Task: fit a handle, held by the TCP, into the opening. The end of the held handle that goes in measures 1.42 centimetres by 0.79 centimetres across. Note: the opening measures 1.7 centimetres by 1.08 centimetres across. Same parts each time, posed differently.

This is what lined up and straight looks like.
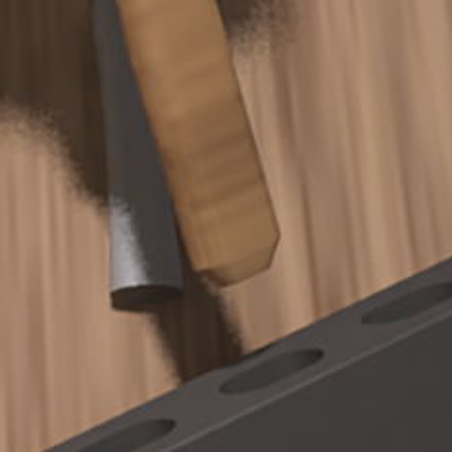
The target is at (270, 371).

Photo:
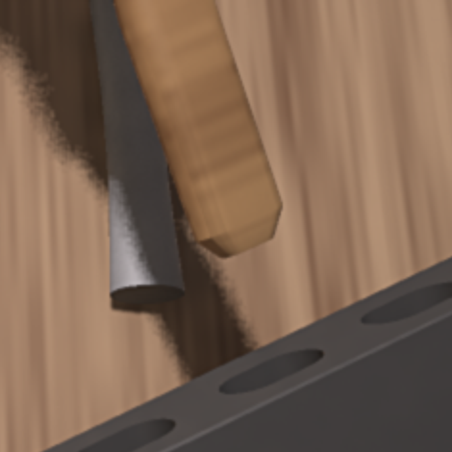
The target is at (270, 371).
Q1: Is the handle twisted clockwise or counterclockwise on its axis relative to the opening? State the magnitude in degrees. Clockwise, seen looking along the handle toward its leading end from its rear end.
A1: 0 deg
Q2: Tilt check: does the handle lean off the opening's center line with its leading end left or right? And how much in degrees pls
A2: Right, 3 deg
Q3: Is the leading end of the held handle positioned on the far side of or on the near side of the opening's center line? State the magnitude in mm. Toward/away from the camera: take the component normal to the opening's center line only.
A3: Far side, 1 mm
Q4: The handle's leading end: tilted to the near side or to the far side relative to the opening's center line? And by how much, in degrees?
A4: Near side, 5 deg
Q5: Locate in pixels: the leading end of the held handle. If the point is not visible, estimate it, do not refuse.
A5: (247, 248)
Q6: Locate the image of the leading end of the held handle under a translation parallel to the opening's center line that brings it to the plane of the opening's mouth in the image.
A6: (281, 365)

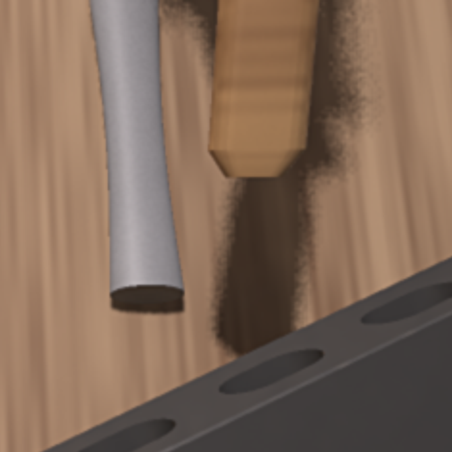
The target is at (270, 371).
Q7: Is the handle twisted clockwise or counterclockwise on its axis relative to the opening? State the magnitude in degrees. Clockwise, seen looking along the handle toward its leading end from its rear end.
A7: Clockwise, 31 deg
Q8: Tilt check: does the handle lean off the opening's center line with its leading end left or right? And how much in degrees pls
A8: Left, 20 deg
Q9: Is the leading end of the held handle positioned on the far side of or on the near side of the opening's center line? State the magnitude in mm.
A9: Far side, 8 mm
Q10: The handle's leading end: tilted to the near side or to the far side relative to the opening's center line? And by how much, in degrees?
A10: Near side, 9 deg
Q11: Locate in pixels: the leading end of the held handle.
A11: (254, 177)
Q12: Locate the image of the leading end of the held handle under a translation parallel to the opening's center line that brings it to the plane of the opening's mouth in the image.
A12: (301, 346)

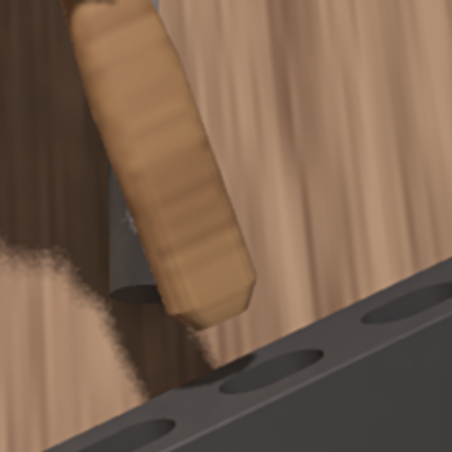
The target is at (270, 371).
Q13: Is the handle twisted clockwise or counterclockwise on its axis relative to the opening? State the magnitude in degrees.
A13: Clockwise, 10 deg
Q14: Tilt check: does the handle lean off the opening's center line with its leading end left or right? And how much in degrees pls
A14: Right, 3 deg
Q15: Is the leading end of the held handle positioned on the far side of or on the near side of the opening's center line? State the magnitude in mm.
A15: Near side, 3 mm
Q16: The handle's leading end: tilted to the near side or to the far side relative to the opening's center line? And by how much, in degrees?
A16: Near side, 2 deg
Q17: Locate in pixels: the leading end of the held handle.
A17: (220, 318)
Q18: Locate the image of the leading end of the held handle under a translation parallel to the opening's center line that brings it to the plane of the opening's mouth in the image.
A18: (240, 385)

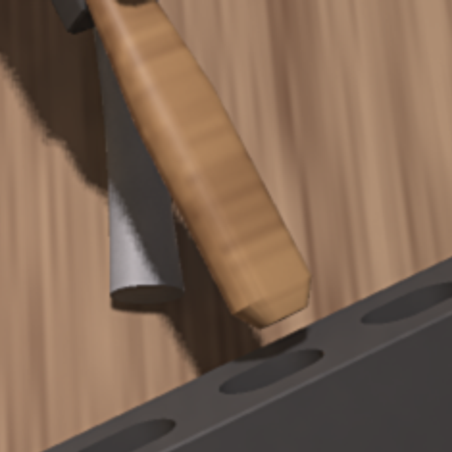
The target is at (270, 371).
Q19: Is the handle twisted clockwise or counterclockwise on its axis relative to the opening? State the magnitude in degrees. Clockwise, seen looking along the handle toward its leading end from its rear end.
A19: Counterclockwise, 8 deg
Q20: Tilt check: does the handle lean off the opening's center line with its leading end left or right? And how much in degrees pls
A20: Right, 11 deg
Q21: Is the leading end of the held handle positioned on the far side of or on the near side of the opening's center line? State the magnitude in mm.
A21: Far side, 5 mm
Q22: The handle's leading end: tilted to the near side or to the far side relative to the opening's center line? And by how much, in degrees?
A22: Near side, 18 deg
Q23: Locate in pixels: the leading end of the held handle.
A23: (283, 318)
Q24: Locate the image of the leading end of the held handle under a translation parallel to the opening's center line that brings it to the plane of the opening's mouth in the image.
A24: (294, 354)

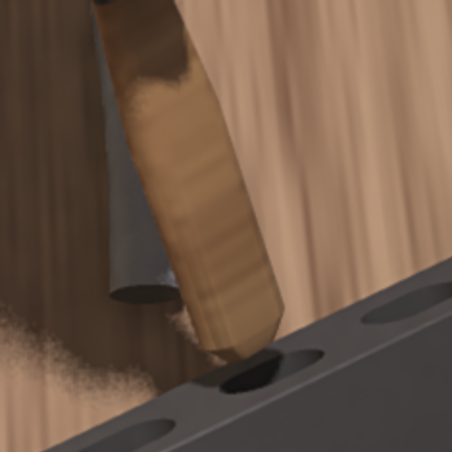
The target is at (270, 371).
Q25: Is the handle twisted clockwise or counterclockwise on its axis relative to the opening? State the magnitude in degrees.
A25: Clockwise, 1 deg
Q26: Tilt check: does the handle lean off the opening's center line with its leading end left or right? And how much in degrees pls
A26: Right, 2 deg
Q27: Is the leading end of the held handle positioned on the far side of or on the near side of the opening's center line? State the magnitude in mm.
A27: 0 mm
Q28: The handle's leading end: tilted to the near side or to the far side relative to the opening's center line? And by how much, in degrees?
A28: Far side, 11 deg
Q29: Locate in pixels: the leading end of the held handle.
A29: (249, 348)
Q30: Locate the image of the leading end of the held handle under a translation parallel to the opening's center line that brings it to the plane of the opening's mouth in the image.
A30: (256, 374)

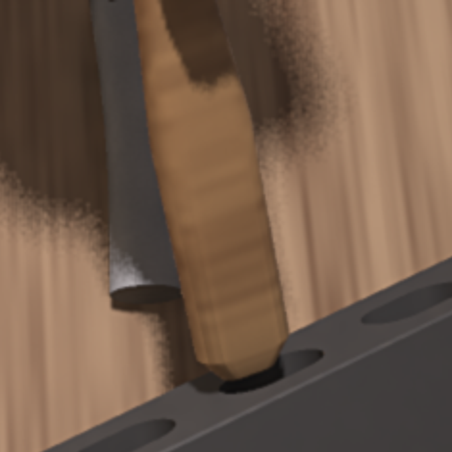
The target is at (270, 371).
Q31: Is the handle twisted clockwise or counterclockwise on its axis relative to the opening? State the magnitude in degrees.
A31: Clockwise, 13 deg
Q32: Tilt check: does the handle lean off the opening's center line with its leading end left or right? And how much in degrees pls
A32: Left, 4 deg
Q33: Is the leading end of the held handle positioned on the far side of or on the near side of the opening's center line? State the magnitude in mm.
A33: Near side, 2 mm
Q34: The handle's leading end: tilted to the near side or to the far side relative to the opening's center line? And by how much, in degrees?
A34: Far side, 8 deg
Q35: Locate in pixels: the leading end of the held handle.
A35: (247, 368)
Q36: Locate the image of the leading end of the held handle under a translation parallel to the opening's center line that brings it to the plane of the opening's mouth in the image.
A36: (250, 380)
